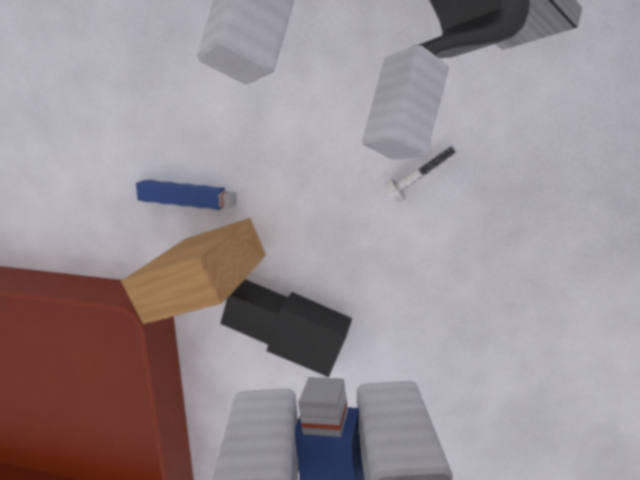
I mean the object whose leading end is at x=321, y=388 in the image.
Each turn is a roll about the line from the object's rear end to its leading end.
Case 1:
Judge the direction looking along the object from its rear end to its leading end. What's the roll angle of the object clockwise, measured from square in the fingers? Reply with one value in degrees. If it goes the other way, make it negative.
-15
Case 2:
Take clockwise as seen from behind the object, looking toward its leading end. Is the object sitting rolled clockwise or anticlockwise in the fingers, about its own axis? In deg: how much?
anticlockwise, 15 deg
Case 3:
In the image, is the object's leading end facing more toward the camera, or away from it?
toward
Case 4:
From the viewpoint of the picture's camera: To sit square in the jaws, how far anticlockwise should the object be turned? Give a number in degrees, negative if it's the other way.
15
